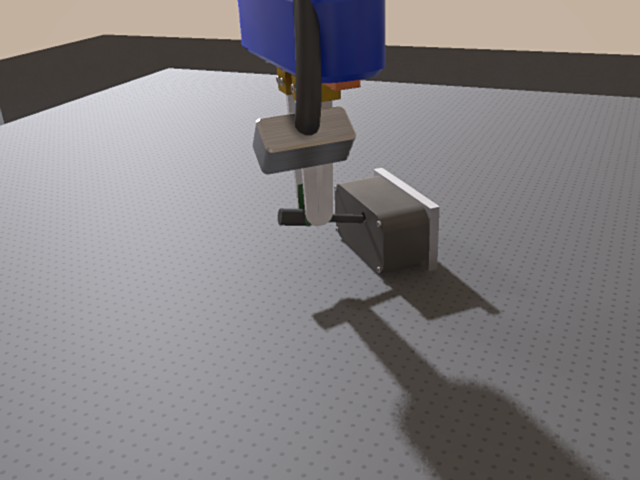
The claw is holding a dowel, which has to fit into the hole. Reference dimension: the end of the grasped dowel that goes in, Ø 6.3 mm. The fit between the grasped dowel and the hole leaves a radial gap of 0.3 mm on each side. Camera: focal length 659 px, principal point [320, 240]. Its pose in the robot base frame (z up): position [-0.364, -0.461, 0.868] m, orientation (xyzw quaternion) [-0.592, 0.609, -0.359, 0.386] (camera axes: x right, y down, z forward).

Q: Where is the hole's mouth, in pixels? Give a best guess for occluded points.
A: [363, 216]

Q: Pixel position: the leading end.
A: [363, 219]

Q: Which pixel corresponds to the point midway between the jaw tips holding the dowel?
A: [315, 220]

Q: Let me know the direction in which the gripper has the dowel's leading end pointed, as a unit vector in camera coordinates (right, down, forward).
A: [0.95, 0.02, 0.32]

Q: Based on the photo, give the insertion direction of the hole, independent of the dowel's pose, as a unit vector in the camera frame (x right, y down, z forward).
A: [0.93, -0.20, 0.32]

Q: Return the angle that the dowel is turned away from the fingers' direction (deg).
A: 78.5°

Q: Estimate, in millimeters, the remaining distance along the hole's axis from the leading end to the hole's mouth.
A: 0.6 mm

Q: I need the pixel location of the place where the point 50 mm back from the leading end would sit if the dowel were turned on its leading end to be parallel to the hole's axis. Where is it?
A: [301, 232]

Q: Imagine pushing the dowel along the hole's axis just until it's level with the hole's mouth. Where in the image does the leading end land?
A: [363, 219]

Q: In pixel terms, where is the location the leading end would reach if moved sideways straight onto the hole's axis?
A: [362, 216]

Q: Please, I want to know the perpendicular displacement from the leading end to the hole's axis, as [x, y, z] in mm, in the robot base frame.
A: [0.4, 0.1, 2.0]

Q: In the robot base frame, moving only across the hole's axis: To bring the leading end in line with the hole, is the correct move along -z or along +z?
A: +z

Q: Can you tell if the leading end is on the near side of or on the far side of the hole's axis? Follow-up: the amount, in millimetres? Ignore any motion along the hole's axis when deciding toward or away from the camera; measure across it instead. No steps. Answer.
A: far side, 0.6 mm

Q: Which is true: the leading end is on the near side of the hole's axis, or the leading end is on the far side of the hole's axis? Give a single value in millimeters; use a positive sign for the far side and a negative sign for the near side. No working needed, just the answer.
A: 0.6

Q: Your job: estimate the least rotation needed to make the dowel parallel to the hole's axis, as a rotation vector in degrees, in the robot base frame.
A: [-11, -4, 5]

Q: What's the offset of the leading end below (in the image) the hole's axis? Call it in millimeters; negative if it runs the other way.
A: 2.0

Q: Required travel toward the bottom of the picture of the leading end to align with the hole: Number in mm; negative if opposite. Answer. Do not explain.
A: -2.0

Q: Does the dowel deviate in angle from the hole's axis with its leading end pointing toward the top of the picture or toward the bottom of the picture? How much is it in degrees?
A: down, 12.7°

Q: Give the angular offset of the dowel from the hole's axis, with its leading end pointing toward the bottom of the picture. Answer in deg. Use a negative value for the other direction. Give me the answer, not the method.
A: 12.7
